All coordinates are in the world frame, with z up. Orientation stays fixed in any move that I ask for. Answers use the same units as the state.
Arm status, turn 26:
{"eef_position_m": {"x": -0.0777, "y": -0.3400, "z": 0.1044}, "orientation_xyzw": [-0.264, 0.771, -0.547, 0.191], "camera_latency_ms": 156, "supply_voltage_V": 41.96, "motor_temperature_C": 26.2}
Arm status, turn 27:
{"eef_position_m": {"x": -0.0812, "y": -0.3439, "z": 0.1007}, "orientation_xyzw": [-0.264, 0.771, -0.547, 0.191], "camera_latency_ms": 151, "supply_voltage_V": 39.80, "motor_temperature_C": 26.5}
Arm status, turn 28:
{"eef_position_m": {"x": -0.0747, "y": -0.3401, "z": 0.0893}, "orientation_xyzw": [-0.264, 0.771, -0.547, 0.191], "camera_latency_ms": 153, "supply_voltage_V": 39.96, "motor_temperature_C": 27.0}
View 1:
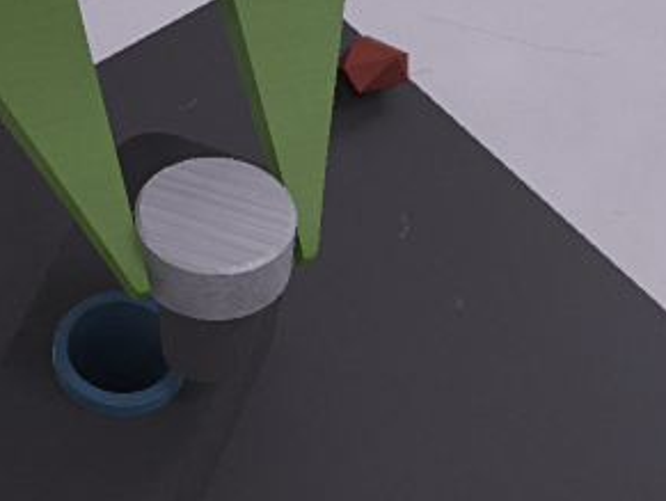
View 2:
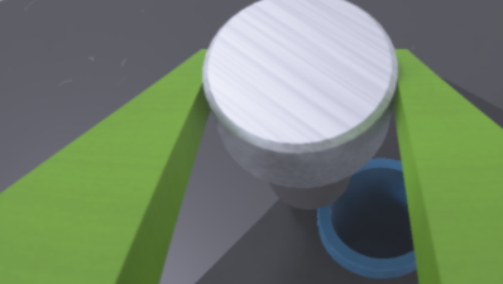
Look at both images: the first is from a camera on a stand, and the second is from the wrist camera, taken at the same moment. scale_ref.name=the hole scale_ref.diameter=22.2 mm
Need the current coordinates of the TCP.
{"x": -0.0747, "y": -0.3401, "z": 0.0893}

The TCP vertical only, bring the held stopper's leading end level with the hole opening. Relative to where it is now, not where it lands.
{"x": 0.0000, "y": 0.0000, "z": -0.0051}

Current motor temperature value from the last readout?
27.0 C
